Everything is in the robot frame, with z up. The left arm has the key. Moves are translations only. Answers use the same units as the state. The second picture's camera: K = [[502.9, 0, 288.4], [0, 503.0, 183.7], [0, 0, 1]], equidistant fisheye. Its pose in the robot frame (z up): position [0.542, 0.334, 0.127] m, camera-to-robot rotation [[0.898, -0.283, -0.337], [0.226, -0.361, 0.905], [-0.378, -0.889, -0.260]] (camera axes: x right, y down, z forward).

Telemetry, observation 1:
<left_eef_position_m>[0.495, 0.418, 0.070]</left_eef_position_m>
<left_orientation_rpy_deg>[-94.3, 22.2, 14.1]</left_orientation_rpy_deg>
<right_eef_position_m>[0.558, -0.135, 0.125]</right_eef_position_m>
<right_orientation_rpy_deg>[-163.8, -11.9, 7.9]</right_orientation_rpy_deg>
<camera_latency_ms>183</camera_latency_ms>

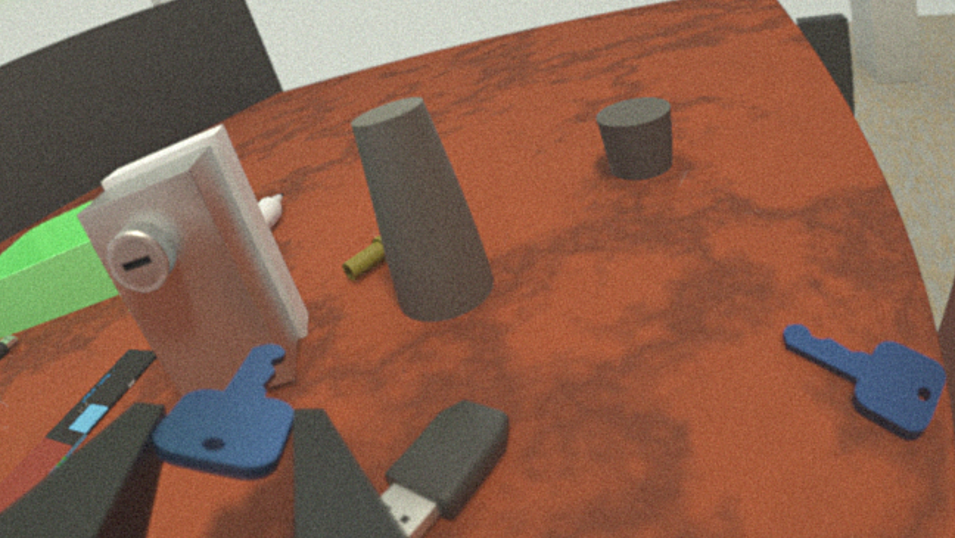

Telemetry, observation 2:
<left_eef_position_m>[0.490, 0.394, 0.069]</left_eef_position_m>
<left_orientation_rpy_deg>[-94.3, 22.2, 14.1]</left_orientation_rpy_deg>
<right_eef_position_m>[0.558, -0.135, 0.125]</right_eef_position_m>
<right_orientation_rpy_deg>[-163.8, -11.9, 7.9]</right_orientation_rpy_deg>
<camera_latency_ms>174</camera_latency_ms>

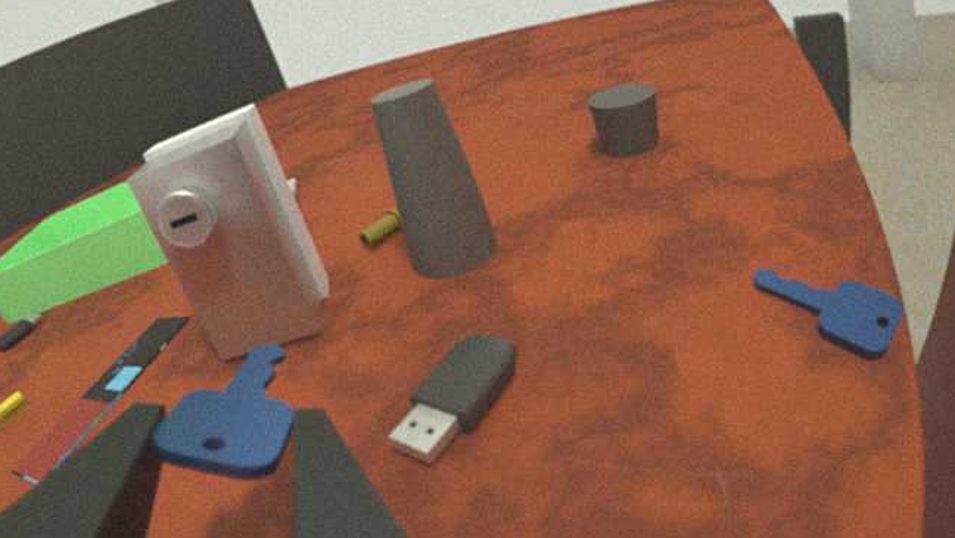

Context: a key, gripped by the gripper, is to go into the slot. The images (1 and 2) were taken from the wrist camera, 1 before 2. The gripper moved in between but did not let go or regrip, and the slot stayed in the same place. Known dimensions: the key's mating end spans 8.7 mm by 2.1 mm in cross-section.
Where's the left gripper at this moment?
[0.490, 0.394, 0.069]

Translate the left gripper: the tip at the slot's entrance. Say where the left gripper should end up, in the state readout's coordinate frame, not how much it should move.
[0.461, 0.428, 0.096]

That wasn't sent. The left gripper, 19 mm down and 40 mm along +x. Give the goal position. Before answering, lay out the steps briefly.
Now at [0.490, 0.394, 0.069]
Move by [0.040, 0.000, -0.019]
x: 0.490 + 0.040 = 0.530
y: 0.394 + 0.000 = 0.394
z: 0.069 - 0.019 = 0.050
=> [0.530, 0.394, 0.050]
